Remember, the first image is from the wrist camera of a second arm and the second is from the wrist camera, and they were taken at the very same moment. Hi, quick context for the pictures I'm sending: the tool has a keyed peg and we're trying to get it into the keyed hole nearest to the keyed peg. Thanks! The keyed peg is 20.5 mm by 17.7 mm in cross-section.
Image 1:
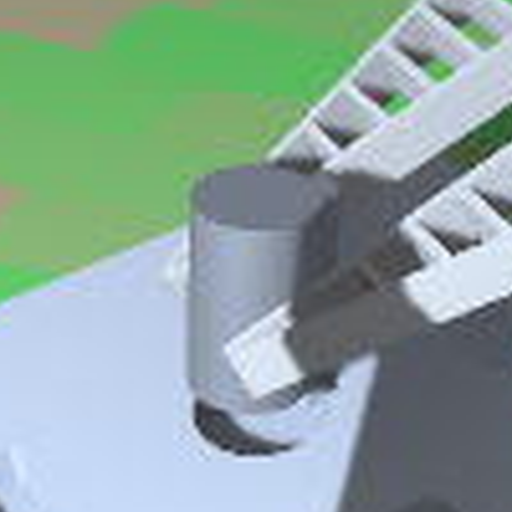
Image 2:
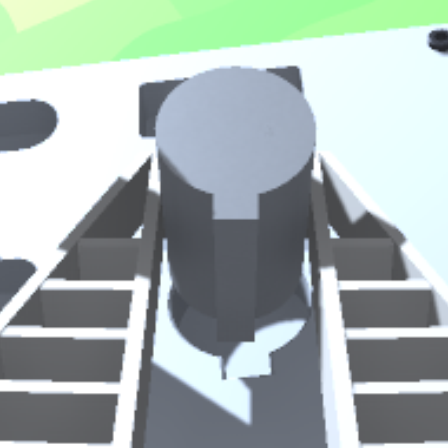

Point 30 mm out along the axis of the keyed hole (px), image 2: [218, 141]
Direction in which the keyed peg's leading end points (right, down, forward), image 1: [-0.08, 0.87, 0.48]
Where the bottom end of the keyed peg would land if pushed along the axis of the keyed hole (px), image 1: [252, 410]

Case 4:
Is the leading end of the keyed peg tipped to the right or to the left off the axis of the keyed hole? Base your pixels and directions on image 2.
Left

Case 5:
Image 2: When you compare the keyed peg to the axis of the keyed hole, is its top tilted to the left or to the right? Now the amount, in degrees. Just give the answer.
4 degrees right
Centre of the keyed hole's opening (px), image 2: [240, 298]

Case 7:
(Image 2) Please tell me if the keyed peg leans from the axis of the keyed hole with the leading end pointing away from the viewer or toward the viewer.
Away

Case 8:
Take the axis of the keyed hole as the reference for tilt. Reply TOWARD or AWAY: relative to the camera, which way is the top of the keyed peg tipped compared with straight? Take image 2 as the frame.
TOWARD
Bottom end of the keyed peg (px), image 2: [235, 261]
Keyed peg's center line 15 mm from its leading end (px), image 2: [235, 199]
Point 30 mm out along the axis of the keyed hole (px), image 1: [244, 245]
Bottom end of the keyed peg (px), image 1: [248, 377]
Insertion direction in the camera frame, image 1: [0.02, 0.79, 0.62]

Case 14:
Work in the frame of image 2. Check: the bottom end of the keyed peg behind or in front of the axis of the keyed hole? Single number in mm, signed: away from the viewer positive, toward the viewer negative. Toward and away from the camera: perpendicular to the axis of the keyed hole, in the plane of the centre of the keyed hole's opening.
1.3

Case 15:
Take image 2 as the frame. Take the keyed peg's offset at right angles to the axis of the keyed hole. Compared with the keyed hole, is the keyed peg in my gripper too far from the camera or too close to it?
It's too far from the camera.
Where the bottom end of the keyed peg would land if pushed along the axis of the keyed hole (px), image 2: [239, 290]

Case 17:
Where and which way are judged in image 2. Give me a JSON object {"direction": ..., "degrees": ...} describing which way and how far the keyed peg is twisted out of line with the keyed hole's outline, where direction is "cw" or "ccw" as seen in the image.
{"direction": "cw", "degrees": 5}

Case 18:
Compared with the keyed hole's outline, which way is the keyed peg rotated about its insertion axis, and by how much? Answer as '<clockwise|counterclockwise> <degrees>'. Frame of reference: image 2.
clockwise 5
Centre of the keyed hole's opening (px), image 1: [260, 406]

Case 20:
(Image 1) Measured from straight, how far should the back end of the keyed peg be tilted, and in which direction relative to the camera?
8°, toward the camera

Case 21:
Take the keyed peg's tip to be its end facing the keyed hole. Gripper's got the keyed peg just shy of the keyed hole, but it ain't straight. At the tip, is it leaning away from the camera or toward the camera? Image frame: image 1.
Toward
